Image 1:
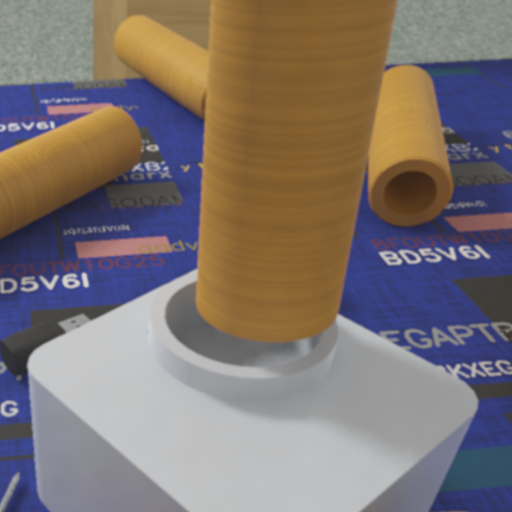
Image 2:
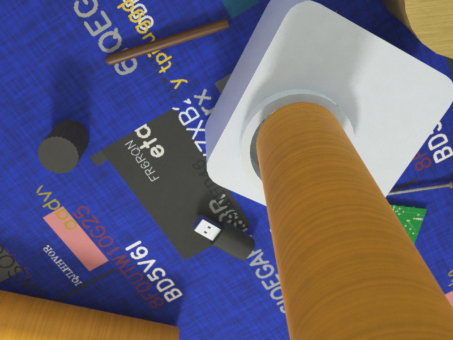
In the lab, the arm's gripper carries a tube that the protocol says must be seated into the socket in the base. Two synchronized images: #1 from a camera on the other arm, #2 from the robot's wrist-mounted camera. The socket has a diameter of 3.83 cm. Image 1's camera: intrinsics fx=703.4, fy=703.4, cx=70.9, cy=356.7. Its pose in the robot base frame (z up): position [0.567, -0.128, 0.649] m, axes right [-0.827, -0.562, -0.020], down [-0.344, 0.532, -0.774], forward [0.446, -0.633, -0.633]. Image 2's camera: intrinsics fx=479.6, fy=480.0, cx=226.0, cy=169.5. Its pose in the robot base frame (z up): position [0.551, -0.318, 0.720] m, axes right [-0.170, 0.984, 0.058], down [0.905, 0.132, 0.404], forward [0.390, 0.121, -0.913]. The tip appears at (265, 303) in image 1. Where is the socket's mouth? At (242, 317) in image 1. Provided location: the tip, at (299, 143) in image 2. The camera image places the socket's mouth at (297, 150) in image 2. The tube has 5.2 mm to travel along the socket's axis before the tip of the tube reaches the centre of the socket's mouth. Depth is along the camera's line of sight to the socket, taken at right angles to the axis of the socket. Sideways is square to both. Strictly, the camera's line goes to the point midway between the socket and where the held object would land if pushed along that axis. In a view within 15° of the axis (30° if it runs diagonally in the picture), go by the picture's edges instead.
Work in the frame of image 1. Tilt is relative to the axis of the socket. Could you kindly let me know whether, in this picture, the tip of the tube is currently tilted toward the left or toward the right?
The tip is tilted toward the right.
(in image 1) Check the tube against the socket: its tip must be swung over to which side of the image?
Left
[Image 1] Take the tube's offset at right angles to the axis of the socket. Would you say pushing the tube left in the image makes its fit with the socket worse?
No
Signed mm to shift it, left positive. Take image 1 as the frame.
5 mm
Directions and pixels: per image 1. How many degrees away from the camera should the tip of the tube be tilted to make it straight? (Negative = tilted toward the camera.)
3°
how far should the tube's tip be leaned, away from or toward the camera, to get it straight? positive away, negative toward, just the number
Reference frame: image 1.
+3°
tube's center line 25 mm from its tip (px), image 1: (277, 206)
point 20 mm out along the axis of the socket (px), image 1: (253, 247)
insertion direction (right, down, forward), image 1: [0.02, 0.77, 0.63]
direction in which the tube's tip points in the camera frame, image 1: [0.06, 0.81, 0.58]
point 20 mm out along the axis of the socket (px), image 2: (308, 170)
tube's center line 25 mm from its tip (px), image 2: (311, 174)
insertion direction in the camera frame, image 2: [-0.06, -0.40, 0.91]
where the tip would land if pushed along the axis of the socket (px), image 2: (296, 138)
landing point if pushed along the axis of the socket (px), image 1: (262, 320)
